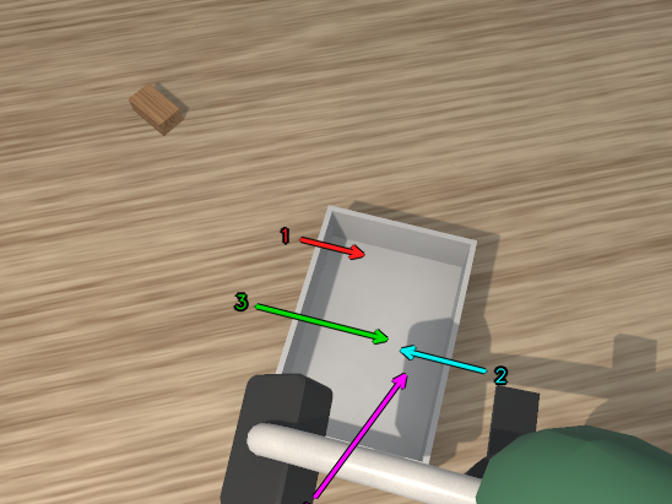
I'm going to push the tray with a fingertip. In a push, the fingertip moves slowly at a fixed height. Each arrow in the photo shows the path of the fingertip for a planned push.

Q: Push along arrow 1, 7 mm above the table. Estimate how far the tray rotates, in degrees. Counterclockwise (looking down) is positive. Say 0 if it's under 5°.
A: -16
